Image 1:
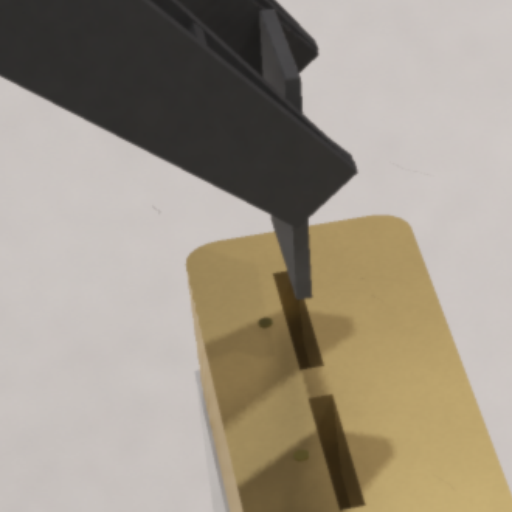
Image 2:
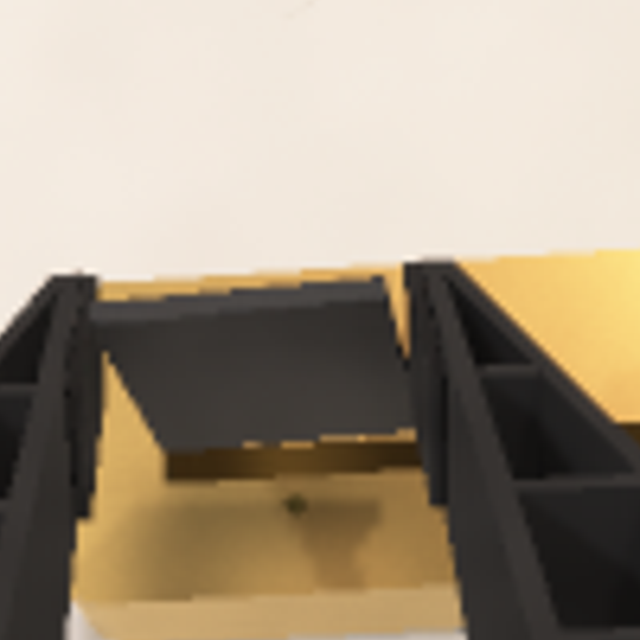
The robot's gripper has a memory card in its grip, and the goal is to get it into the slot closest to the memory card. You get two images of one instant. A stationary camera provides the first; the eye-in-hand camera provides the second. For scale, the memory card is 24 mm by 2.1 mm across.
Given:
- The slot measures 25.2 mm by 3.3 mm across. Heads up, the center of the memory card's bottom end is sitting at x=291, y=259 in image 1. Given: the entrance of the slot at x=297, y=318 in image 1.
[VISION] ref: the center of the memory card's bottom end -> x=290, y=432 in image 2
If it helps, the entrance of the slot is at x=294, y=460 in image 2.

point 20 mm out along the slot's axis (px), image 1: x=283, y=193
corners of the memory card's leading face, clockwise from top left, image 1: x=271, y=221, x=286, y=220, x=312, y=298, x=296, y=300
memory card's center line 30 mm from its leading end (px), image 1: x=280, y=56
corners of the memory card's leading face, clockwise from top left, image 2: x=162, y=432, x=418, y=410, x=420, y=432, x=162, y=453
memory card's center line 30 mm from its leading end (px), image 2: x=239, y=309
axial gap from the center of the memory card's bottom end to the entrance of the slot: 10 mm
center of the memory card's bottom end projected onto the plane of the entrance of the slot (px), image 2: x=296, y=460
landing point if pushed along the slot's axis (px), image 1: x=297, y=319
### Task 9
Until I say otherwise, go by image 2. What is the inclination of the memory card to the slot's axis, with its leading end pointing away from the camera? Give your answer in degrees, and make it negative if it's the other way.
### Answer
-4
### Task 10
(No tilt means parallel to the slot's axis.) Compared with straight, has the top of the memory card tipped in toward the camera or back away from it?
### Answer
It has tipped 4 degrees back away from the camera.
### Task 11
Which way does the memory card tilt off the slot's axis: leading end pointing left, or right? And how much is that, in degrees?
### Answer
right, 4°
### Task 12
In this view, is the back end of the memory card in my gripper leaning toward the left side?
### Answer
Yes
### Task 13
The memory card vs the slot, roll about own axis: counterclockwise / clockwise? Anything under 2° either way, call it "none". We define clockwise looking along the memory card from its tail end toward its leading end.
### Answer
none
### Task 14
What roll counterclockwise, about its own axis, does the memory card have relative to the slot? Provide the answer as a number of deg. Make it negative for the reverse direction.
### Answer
0
